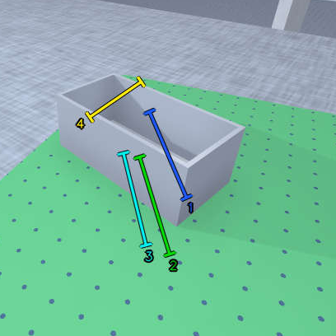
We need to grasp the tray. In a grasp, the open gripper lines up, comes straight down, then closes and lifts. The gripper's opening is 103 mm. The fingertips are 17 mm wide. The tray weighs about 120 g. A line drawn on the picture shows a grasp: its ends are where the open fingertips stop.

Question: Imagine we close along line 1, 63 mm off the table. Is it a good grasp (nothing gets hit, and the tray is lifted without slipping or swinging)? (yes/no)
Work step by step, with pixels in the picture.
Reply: Open fingertips: (149, 111) and (186, 197)
Way in: clear.
Between the pads: nothing. They close 5 mm short of it.
Answer: no
